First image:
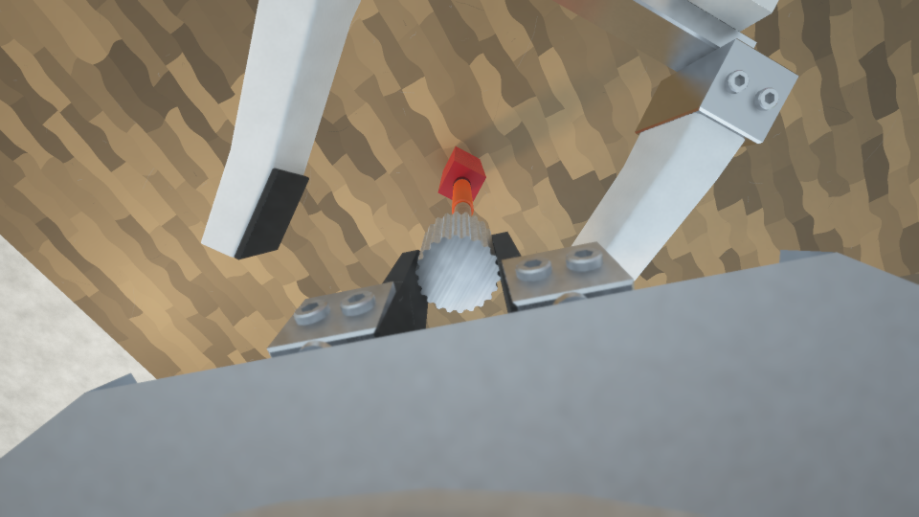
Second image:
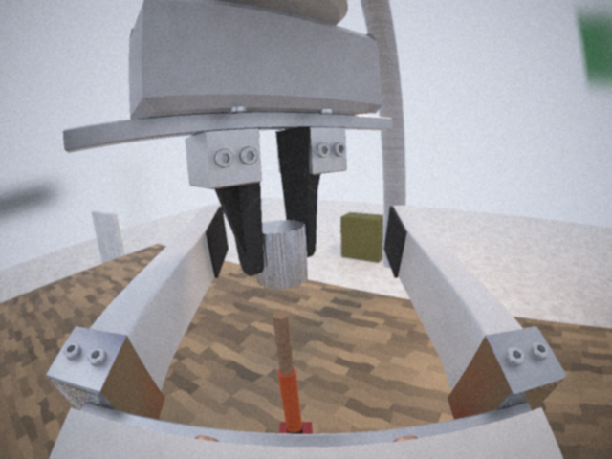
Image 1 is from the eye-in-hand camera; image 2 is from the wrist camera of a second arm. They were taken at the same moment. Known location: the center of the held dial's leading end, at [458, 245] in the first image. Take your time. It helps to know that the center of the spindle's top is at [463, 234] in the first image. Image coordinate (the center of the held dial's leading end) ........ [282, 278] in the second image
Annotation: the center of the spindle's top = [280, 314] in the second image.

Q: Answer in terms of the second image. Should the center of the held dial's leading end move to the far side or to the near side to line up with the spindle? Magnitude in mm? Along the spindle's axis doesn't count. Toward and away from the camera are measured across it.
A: far side, 1.6 mm
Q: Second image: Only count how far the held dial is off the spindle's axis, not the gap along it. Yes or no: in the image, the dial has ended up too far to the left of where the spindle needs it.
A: No
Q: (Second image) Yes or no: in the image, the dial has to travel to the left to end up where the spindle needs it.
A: Yes
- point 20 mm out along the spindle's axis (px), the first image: [464, 256]
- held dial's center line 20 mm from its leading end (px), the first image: [458, 274]
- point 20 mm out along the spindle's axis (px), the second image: [275, 270]
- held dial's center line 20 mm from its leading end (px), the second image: [278, 227]
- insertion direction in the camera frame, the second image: [0.06, 0.96, 0.28]
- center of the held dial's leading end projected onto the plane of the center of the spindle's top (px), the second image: [286, 316]
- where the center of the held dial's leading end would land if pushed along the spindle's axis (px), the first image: [458, 227]
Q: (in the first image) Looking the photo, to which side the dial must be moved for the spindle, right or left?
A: Right
